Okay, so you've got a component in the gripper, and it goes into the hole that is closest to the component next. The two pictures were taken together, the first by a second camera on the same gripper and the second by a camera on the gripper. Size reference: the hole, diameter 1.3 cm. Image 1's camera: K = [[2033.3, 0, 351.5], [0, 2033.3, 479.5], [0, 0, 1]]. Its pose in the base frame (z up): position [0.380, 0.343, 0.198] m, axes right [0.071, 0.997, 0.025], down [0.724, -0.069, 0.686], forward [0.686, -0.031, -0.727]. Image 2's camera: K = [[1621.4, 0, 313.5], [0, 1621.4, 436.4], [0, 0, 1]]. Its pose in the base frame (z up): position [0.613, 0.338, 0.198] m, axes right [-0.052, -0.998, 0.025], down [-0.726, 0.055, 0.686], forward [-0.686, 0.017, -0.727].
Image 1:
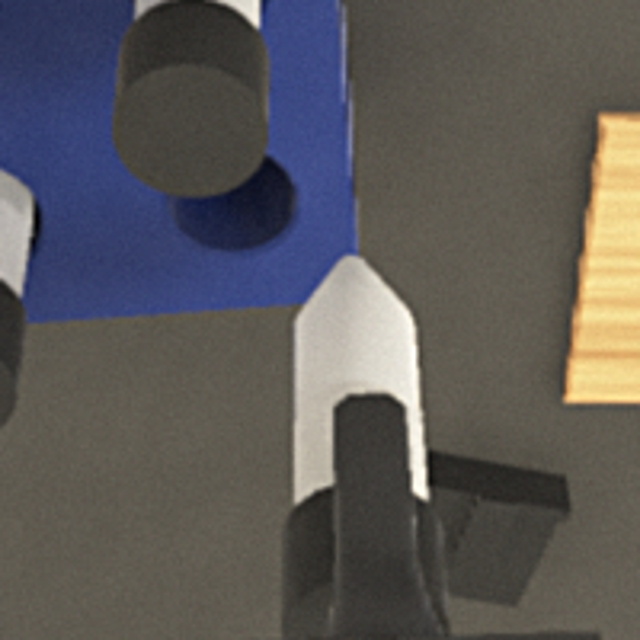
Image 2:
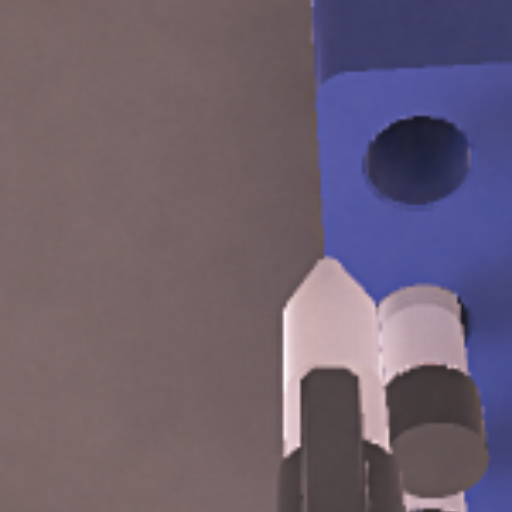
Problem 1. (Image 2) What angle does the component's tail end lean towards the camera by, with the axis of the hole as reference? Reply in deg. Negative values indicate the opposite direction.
0
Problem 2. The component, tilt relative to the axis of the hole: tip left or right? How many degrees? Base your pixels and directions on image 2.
0 degrees
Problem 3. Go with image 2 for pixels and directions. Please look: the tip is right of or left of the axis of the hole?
left
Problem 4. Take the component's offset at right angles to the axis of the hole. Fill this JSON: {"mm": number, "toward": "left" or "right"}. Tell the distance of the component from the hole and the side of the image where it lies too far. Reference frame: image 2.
{"mm": 12, "toward": "left"}
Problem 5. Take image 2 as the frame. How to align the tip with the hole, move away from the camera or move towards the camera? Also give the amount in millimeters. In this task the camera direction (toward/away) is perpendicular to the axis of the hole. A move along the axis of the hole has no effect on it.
2 mm towards
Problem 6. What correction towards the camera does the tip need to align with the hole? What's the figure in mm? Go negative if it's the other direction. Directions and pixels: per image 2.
2
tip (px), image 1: (351, 267)
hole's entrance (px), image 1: (231, 203)
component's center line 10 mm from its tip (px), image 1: (353, 334)
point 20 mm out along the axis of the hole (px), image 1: (227, 328)
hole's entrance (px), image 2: (419, 164)
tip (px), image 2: (327, 267)
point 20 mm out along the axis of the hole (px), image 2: (431, 262)
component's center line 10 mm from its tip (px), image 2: (330, 320)
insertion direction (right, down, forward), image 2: [-0.02, -0.69, 0.73]
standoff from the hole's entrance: 16 mm
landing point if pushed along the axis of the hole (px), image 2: (323, 189)
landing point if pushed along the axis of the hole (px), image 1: (347, 170)
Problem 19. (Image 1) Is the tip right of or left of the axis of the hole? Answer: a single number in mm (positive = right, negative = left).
12
